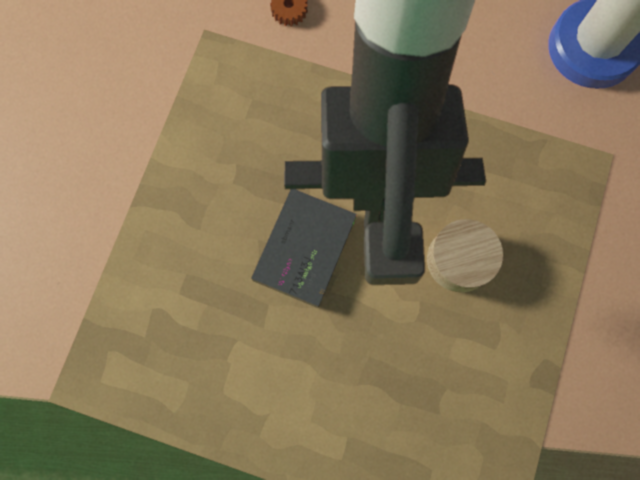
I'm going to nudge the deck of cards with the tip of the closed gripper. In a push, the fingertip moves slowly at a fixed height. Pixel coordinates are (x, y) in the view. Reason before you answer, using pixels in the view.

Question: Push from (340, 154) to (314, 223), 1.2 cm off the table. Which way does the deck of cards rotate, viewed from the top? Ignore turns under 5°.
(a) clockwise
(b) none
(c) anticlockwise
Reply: Center of mass: (304, 247)
Looking along the push, its line passes 0.1 cm left of the center of mass.
That leaves almost no lever to turn it.
Answer: b
